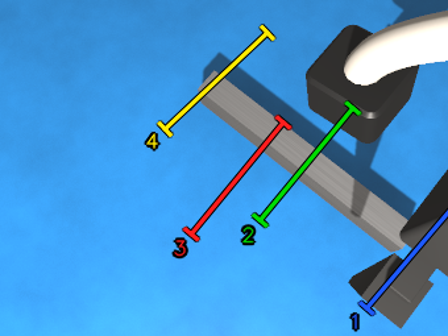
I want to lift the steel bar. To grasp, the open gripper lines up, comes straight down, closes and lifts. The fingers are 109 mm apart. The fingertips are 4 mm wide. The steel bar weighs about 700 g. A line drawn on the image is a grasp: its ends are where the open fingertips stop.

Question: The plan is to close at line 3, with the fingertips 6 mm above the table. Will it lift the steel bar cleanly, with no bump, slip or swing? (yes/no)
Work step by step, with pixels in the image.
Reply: Open fingertips: (191, 234) and (283, 122)
Way in: clear.
The fingers overlap it by 20 mm from their tips.
Width at the pads: 21 mm
Once gripped, the pads press on it about 15° from head-on.
Weight: about 700 g
Center of mass: (302, 161), 31 mm horizontally from the middle of where it's gripped
That's more twist than the pads can resist.
Answer: no
